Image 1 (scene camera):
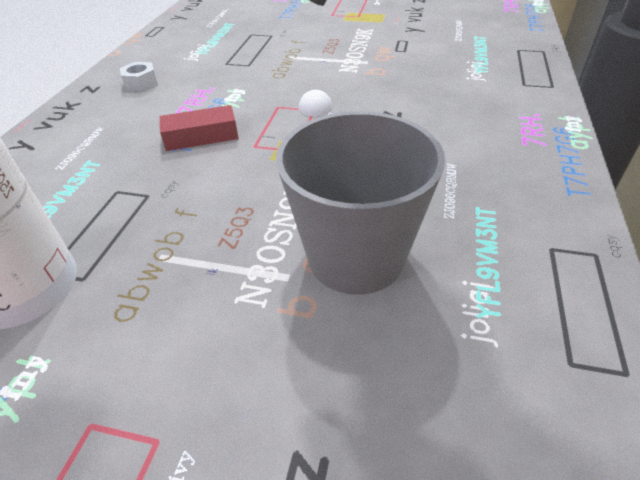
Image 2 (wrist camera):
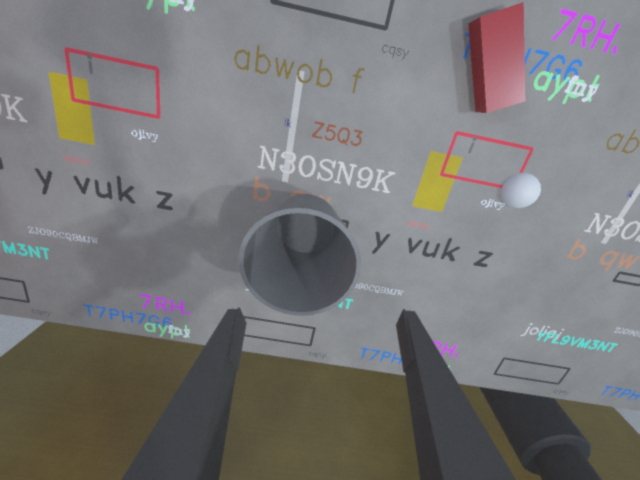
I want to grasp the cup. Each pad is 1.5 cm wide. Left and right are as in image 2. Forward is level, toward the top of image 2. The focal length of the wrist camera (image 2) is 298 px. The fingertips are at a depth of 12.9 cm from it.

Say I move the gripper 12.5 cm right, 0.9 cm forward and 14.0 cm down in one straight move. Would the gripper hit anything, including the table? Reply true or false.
false

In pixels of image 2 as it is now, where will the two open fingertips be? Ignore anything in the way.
(430, 199) and (510, 200)

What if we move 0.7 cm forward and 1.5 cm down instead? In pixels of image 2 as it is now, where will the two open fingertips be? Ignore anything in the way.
(249, 283) and (393, 285)

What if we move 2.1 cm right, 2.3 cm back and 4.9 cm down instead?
(301, 293) and (411, 295)

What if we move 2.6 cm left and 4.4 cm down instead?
(216, 265) and (334, 266)
